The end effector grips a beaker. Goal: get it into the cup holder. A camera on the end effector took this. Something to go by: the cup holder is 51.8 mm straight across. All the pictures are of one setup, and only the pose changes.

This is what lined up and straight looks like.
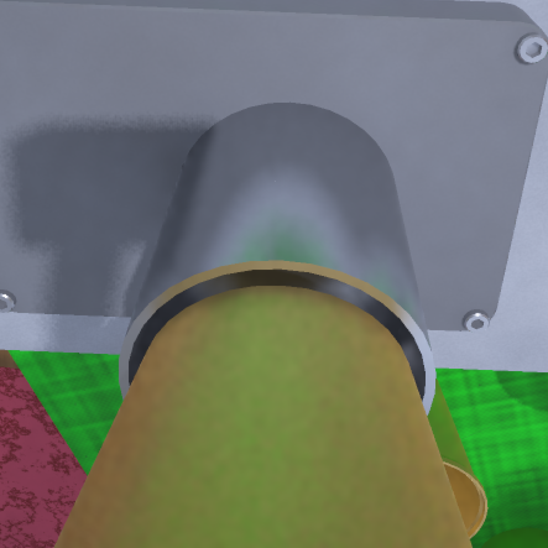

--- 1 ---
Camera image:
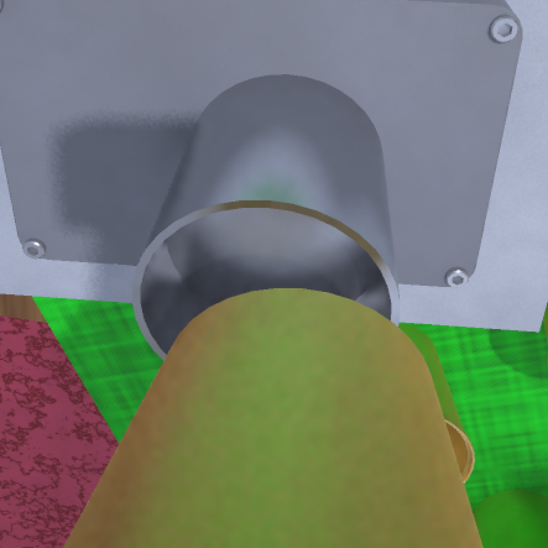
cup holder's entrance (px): [264, 310]
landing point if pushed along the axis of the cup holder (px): [303, 303]
